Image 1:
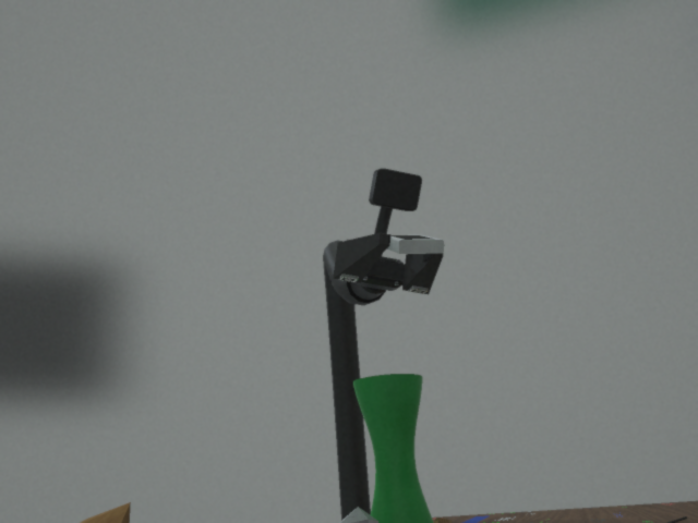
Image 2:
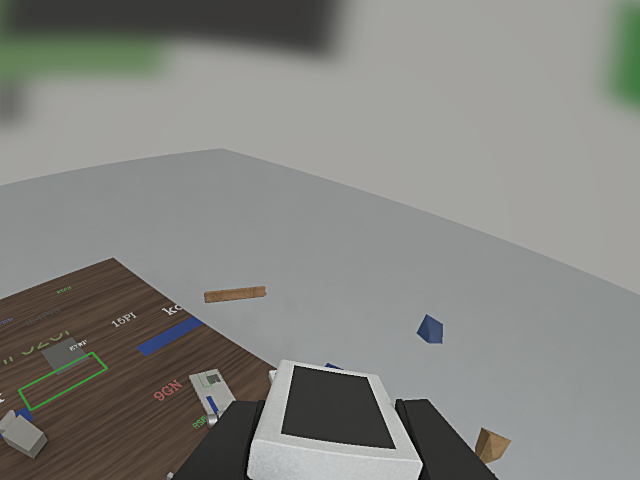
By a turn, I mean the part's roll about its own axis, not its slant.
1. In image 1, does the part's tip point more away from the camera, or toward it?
toward
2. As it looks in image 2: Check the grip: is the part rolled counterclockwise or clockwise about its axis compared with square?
clockwise
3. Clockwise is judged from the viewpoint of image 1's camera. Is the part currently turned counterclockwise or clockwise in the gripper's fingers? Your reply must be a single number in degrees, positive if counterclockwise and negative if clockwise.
11
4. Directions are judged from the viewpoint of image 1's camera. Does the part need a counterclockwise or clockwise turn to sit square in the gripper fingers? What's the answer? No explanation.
clockwise
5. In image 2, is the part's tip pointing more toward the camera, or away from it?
away
